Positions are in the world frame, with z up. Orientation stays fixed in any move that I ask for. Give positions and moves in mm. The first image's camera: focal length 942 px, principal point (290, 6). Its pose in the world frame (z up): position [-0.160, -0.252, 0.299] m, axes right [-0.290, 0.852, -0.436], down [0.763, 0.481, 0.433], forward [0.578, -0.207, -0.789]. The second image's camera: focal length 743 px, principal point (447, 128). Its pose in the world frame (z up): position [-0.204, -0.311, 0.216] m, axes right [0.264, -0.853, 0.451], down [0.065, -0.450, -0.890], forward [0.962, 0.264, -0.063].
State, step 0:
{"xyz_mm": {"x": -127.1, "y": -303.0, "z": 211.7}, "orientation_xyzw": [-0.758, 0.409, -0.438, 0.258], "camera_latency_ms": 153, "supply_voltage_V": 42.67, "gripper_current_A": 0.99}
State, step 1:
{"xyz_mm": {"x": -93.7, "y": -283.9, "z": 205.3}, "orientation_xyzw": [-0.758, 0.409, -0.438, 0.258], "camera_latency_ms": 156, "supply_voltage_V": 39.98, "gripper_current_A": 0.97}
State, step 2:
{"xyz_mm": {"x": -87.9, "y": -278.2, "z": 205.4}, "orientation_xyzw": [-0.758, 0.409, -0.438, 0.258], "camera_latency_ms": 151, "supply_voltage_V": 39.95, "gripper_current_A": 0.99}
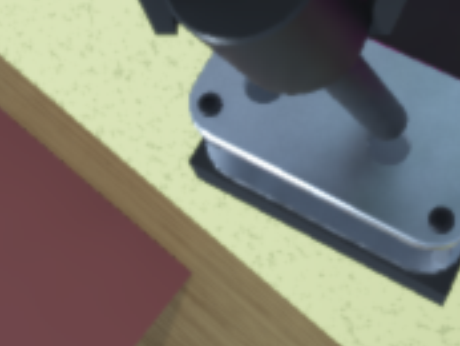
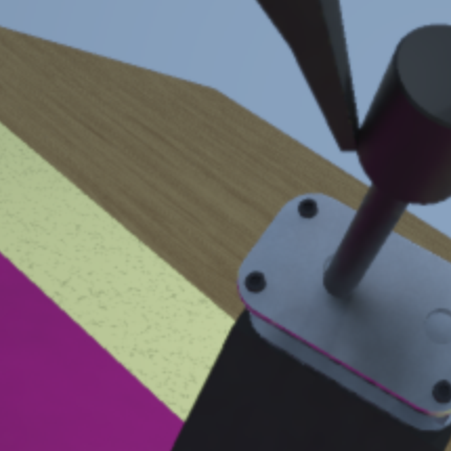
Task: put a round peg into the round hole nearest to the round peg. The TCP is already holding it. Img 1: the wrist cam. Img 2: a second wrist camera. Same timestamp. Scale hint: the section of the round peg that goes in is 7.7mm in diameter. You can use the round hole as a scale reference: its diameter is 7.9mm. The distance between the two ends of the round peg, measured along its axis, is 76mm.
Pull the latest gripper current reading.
0.99 A
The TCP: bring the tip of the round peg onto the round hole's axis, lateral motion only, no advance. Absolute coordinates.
{"x": -86.3, "y": -276.0, "z": 208.2}
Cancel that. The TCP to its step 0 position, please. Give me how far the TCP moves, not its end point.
{"x": -39.2, "y": -24.8, "z": 6.3}
